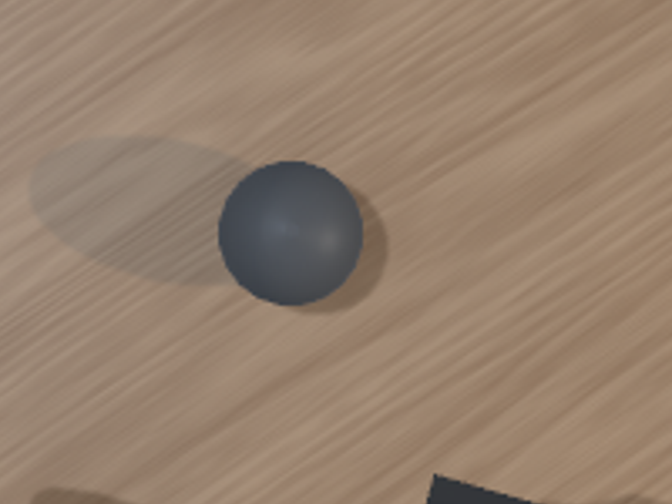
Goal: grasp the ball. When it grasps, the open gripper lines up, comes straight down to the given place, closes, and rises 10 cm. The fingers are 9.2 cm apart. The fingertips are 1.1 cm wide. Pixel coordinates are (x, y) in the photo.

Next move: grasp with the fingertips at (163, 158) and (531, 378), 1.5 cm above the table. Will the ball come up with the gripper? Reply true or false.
true
